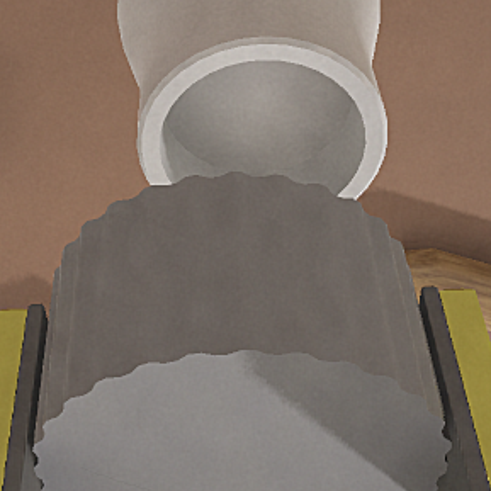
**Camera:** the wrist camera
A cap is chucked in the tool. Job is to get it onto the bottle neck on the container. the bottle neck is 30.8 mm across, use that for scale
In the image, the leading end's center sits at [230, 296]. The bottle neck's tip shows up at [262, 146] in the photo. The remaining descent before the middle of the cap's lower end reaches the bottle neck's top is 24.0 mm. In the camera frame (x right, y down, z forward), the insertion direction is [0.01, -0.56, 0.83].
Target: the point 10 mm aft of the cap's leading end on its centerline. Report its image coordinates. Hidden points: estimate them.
[235, 383]
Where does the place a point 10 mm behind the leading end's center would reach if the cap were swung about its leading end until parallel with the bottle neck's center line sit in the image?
[234, 376]
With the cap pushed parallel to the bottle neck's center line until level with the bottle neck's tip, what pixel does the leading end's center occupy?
[223, 150]
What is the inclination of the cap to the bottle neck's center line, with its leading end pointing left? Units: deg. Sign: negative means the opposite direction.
0
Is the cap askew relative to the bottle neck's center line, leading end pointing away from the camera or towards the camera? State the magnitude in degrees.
7° towards
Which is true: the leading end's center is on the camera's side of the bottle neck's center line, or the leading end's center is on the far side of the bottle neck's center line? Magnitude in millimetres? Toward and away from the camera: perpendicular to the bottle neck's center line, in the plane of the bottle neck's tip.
0.2 mm to the far side
